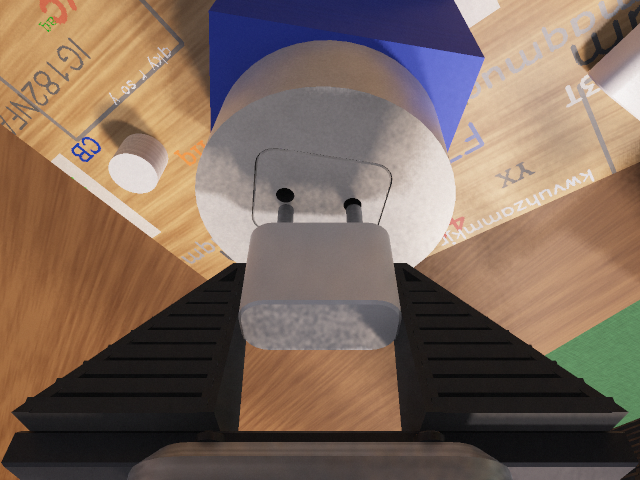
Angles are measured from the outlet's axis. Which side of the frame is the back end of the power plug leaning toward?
Right
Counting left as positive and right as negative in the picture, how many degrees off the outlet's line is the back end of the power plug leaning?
-3°
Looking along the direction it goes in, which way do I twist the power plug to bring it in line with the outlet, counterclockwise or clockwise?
Twist it 8° clockwise.
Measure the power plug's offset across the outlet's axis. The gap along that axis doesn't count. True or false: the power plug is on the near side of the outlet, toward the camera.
False
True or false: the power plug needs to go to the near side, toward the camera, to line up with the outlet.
True
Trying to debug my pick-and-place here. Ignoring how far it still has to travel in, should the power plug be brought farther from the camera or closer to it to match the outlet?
Closer
